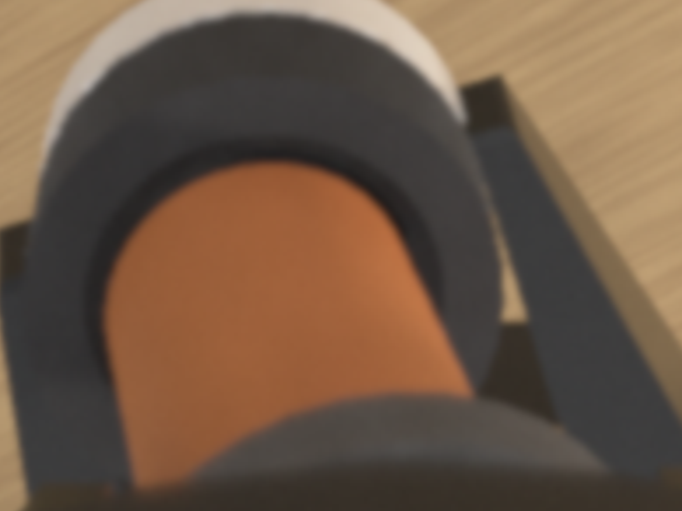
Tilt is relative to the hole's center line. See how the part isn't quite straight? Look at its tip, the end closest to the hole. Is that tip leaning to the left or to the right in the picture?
Left
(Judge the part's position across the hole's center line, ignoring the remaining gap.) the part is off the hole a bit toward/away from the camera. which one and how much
toward, 2 mm
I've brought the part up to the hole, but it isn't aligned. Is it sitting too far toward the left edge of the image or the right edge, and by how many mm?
The left edge, 1 mm
